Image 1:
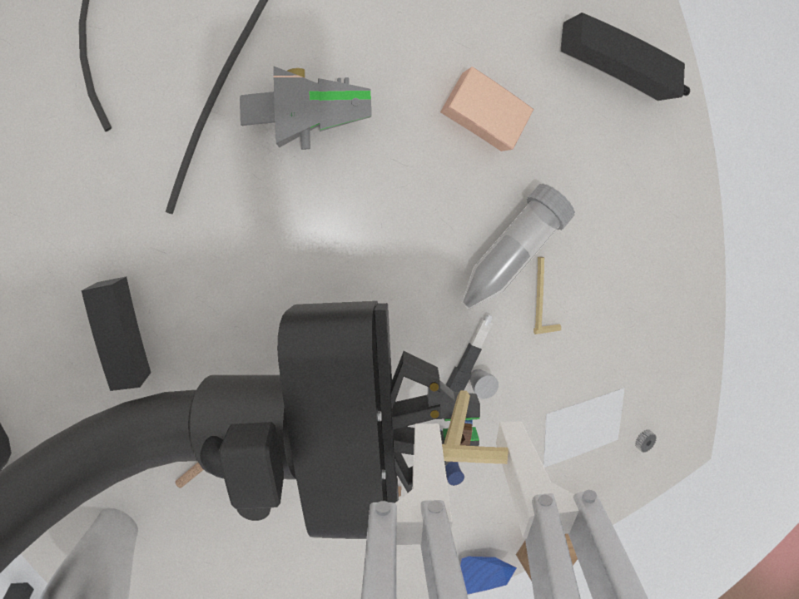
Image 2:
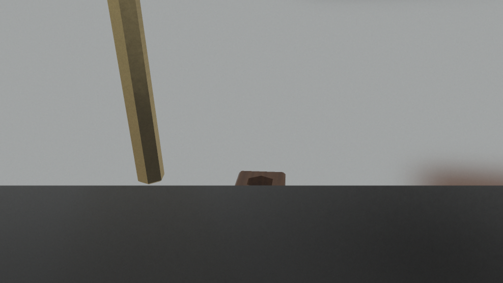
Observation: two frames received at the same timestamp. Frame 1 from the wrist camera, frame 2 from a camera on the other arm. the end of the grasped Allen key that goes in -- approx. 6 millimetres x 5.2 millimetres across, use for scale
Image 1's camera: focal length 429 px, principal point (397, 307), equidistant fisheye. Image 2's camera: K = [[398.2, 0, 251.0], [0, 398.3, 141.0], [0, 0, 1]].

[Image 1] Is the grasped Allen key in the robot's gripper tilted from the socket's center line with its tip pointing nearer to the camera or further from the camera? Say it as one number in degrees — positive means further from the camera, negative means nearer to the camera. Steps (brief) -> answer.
If it were straight, the grasped Allen key would be seen about 22° from end-on
It's seen about 21° from end-on
Its tail end leans 22 - 21 = 1° nearer to the camera, so its tip points further from the camera
Answer: 1
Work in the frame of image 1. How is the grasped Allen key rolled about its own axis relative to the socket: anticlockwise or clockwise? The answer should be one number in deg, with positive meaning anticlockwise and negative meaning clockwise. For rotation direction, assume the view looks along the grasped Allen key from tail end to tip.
6
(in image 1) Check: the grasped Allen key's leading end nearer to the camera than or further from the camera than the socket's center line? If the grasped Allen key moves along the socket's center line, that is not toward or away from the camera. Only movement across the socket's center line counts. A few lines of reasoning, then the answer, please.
Image 1: tip at (463, 395), socket at (459, 438)
Image 2: tip at (151, 178), socket at (260, 181)
Let g be the gap along the axis, d the offset away from image 1's camera, and s the offset to the right in image 1
s ≈ -0.6 mm
In image 1 it looks -21.3 mm out along the axis: 0.47 g + 0.88 d = -21.3
In image 2 it looks 0.9 mm out along the axis: 0.9 g - 0.04 d + 0.44 s = 0.9
Solving: g = 0.2 mm, d = -24.3 mm
Answer: nearer
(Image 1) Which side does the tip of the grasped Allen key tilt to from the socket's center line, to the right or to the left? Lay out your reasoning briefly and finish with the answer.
Tip at (463, 395)
50 mm back along its center line: (452, 441)
If it were straight, that would be at (457, 444)
The difference has a component of 5.0 px to the left
At about 2.64 px/mm, that's 5.0 / 2.64 = 1.9 mm
Its tail end leans asin(1.9 / 50) = 2° that way, so its tip points to the right
Answer: right
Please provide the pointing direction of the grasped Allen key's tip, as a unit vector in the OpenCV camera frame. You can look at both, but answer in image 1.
[0.23, -0.16, 0.96]
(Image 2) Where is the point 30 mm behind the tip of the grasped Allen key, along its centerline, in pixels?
(130, 42)
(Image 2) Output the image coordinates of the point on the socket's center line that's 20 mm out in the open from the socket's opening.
(258, 92)
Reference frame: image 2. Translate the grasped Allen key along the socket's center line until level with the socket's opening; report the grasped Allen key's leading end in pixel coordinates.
(151, 179)
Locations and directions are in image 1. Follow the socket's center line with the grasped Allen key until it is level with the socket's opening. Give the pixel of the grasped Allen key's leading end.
(463, 395)
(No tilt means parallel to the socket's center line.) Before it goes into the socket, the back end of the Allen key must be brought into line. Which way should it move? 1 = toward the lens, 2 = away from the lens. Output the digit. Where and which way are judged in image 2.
2
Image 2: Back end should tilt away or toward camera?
away
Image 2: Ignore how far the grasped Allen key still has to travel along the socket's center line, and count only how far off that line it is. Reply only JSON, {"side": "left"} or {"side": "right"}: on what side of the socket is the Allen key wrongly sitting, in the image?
{"side": "left"}
